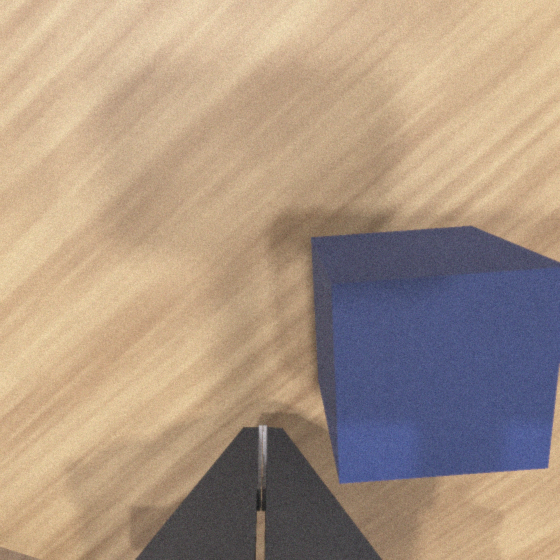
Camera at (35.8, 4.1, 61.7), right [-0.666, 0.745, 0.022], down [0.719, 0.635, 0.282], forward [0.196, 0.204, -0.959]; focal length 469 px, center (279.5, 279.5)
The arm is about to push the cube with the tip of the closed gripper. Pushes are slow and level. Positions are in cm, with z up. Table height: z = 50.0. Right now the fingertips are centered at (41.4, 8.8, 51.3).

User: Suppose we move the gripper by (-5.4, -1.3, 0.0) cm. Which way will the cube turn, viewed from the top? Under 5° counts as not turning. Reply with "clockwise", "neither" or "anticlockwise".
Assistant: clockwise
